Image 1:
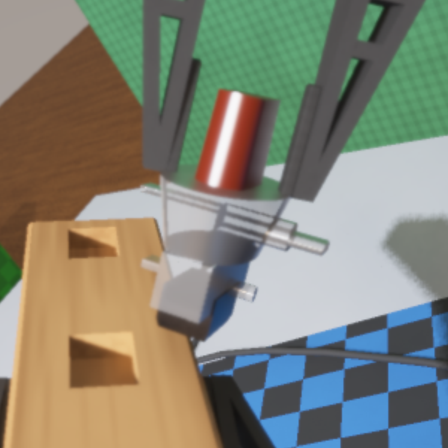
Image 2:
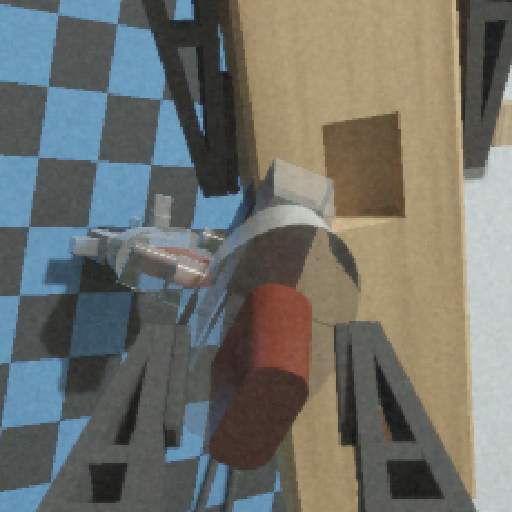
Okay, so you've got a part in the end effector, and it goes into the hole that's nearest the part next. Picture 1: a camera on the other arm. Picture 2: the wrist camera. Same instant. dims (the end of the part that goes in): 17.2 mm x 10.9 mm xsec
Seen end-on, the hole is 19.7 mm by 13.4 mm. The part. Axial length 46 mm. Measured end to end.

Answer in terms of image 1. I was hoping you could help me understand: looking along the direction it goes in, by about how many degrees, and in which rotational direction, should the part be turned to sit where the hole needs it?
29° counterclockwise
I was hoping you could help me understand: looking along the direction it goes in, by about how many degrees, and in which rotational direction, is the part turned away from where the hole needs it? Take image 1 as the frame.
29° clockwise
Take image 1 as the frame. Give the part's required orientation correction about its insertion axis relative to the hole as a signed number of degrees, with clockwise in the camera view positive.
-29°
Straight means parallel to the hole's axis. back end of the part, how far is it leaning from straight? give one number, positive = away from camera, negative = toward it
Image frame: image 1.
+10°
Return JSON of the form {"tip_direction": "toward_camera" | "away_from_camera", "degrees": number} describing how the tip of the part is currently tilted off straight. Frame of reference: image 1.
{"tip_direction": "toward_camera", "degrees": 10}
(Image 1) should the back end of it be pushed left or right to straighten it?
left
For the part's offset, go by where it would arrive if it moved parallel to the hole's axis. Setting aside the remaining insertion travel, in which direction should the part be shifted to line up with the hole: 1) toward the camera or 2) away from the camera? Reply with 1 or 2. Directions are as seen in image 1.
1
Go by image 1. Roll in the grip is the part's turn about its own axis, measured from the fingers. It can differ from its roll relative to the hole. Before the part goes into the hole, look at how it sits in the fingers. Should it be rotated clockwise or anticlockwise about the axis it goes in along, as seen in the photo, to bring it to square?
It should be rotated anticlockwise.
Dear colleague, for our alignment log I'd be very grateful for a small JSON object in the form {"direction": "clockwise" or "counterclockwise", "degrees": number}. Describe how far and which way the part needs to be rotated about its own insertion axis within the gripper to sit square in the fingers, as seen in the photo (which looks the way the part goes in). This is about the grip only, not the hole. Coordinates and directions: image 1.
{"direction": "counterclockwise", "degrees": 25}
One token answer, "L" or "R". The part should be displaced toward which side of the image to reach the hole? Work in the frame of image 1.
L
